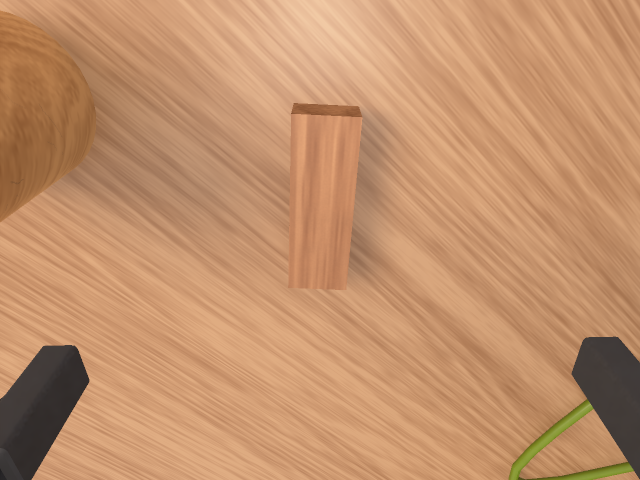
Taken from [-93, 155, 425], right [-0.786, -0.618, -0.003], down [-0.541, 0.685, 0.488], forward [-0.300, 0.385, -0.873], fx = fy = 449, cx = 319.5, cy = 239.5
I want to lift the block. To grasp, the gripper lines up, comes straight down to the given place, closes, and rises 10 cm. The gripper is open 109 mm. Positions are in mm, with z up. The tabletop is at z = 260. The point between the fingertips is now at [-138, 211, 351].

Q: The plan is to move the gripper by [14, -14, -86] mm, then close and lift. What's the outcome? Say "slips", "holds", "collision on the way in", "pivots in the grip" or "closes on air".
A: holds

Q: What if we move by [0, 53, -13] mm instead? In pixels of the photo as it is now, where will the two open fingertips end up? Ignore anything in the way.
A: [30, 434] and [400, 429]

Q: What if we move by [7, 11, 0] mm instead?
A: [35, 375] and [516, 368]
